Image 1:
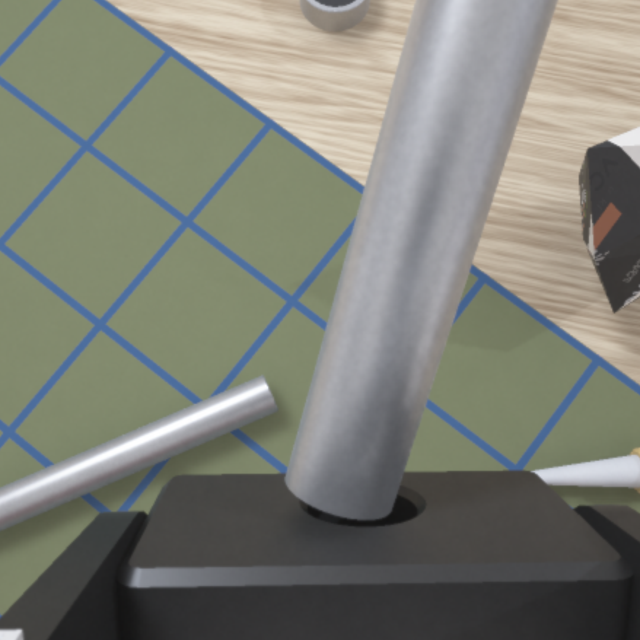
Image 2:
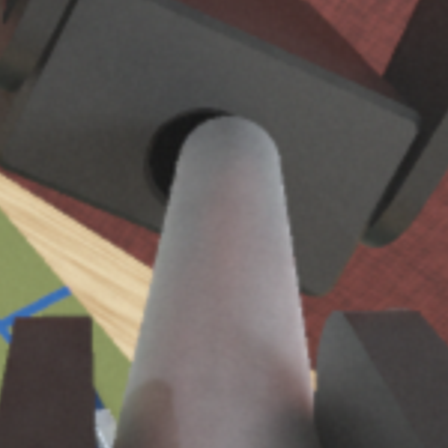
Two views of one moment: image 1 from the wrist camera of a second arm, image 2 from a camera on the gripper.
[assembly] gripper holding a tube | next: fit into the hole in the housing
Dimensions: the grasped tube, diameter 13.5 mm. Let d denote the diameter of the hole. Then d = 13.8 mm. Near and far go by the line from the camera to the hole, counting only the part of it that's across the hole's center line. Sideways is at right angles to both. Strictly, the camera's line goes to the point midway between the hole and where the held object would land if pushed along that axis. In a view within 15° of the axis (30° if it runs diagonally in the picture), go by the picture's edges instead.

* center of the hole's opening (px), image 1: [362, 501]
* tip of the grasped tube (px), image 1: [338, 491]
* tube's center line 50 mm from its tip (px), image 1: [469, 54]
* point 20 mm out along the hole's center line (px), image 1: [364, 342]
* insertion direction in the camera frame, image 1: [0.01, 0.97, 0.22]
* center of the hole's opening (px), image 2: [201, 162]
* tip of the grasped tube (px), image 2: [229, 166]
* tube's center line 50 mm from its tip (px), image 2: [225, 262]
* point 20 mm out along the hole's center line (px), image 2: [229, 221]
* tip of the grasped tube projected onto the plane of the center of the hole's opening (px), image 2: [226, 161]
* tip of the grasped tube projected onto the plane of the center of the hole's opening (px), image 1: [338, 506]
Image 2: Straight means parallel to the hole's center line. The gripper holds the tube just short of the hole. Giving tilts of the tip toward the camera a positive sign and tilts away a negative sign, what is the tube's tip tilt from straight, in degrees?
-14°
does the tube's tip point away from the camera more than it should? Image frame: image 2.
yes
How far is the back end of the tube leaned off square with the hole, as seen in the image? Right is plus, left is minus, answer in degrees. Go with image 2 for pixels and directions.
-6°
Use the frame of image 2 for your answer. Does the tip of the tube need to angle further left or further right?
Further left
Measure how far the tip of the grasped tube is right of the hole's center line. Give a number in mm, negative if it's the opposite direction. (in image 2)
3.1
